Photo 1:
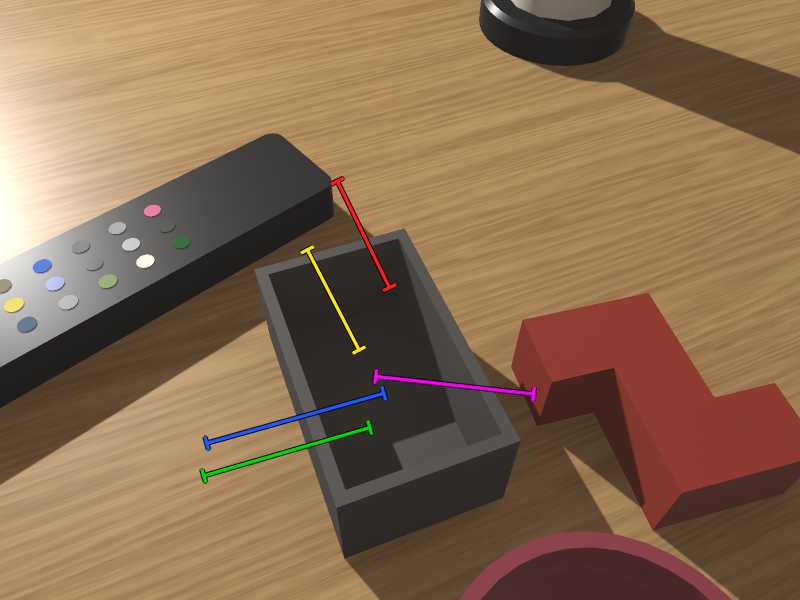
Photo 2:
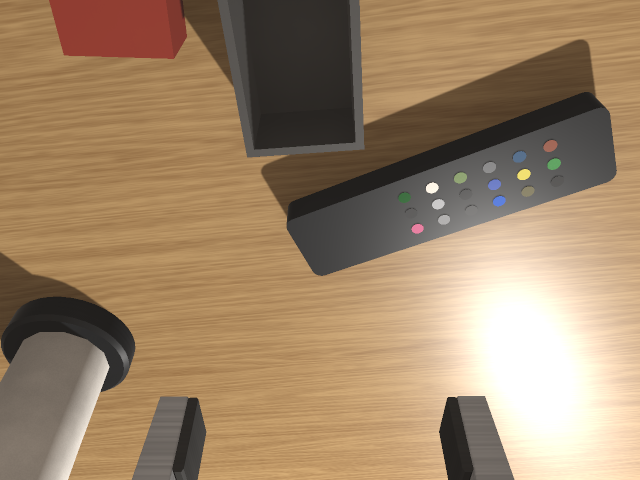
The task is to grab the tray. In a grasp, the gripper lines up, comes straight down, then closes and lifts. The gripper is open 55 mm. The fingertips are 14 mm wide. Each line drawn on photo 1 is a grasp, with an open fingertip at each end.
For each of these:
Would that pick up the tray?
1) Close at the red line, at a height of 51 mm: No.
